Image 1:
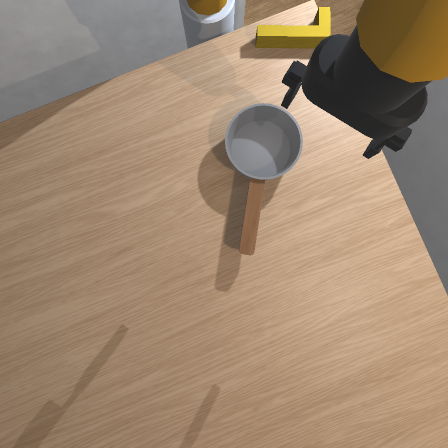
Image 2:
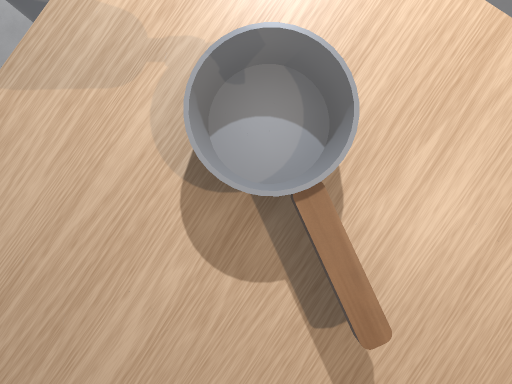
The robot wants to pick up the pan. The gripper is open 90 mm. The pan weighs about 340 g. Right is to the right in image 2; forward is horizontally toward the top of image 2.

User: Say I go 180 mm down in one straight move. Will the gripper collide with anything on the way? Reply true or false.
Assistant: true
